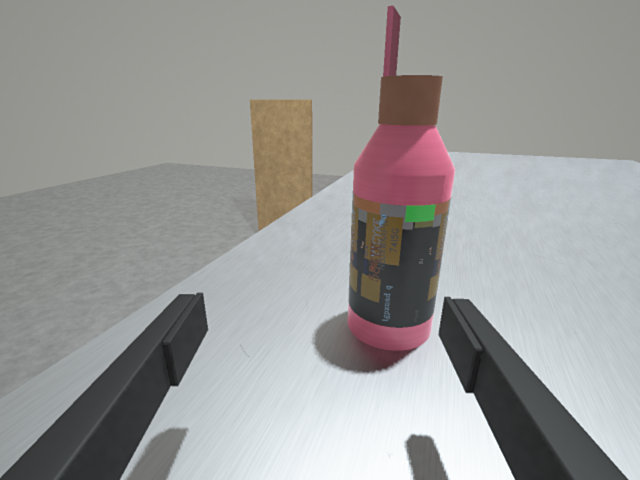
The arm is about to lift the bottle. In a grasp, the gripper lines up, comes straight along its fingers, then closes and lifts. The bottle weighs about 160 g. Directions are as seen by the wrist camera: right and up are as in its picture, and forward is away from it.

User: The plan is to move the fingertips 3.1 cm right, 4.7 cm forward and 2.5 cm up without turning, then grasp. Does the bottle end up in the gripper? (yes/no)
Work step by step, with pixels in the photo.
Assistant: Open fingertips: (296, 244) and (469, 247)
Their height above the table: 5.7 cm
Way in: clear.
The fingers overlap it by 1.2 cm from their tips.
They meet a corner or a slope.
That's too steep for friction to hold.
Answer: no

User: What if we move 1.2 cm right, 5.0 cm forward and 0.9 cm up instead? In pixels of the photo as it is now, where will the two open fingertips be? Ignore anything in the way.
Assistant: (261, 274) and (430, 276)

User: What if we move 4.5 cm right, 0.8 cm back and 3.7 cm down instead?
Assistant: (324, 419) and (577, 425)
